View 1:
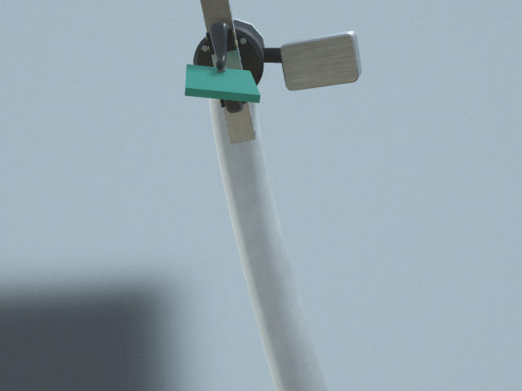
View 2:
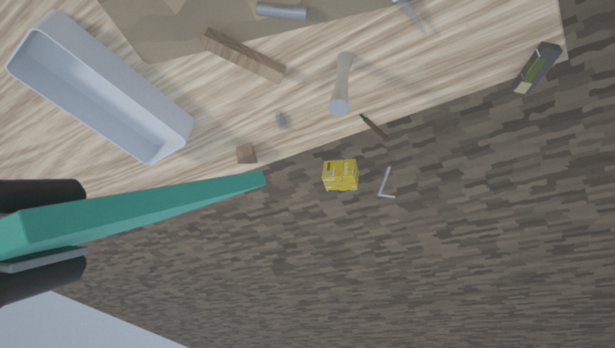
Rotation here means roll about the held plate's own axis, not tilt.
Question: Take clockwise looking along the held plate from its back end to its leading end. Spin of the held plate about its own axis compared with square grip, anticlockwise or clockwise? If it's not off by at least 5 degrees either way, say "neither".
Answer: anticlockwise
